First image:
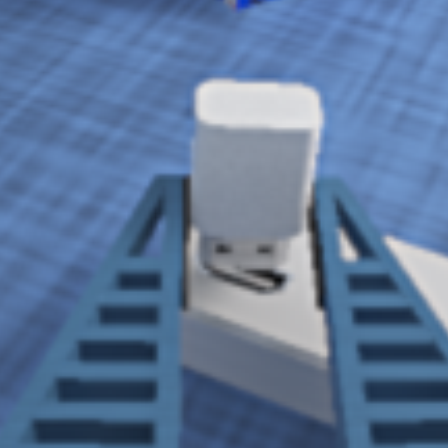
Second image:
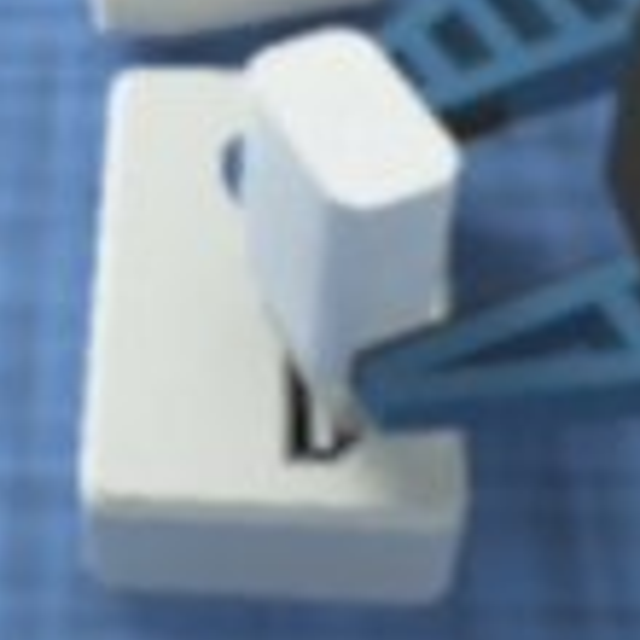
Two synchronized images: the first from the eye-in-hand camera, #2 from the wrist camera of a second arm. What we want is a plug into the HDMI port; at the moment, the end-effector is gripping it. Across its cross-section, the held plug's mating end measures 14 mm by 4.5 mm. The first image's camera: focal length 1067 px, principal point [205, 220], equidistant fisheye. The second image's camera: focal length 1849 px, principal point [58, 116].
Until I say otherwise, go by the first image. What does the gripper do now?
Roll the plug 26.8° clockwise, as seen from its tail end. Then push it straight in.
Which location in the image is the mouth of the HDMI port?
[240, 270]
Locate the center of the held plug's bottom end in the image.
[241, 259]
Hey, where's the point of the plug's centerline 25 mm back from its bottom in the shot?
[256, 131]
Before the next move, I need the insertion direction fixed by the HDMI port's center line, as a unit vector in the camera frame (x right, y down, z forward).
[-0.03, 0.74, 0.67]
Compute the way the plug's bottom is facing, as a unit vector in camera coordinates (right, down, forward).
[-0.06, 0.74, 0.68]
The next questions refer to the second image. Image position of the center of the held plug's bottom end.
[323, 366]
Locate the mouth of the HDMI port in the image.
[321, 385]
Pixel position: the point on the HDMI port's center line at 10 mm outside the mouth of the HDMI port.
[329, 312]
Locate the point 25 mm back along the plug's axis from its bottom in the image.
[345, 159]
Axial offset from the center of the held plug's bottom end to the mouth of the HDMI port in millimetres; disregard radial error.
2.5 mm
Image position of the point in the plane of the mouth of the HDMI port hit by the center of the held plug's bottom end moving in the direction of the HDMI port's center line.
[321, 384]
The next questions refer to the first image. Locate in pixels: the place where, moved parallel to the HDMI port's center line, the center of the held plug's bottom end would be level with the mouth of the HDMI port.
[240, 270]
